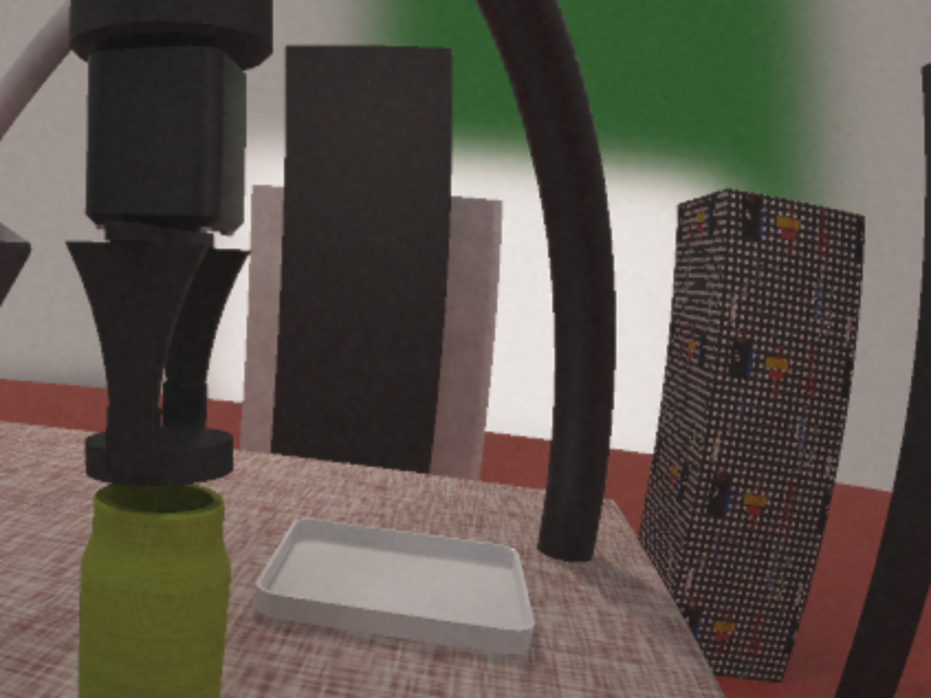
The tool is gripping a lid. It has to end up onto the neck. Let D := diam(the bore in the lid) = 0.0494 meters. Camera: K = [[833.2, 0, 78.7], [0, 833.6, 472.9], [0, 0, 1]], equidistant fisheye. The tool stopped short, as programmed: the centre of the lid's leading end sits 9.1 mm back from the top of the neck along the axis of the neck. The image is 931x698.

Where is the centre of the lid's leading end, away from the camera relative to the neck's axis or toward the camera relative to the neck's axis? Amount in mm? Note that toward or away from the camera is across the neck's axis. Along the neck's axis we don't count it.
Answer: Unclear from this view: somewhere between 3.0 mm toward and 9.0 mm away. I'd look again from closer, or from another side.
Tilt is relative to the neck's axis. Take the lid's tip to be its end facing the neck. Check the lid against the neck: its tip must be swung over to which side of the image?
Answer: Left
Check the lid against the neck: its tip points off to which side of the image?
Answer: Right
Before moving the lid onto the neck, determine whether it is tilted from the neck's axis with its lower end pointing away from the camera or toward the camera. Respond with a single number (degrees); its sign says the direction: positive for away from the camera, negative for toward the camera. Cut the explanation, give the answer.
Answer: -2.8
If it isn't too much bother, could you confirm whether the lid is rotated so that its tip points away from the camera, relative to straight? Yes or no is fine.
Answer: No
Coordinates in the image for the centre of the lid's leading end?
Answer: [159, 470]
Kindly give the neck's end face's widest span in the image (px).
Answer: 126 px
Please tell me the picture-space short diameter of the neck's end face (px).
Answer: 36 px
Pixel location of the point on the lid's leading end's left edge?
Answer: [86, 471]
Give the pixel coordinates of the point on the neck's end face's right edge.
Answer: [222, 499]
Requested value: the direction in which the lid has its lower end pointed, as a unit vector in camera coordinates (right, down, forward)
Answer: [0.05, 0.98, 0.21]
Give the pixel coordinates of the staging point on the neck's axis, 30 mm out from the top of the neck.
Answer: [163, 415]
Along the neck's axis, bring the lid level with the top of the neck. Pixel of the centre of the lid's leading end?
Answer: [158, 494]
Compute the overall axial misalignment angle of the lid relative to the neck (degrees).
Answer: 4.9 deg
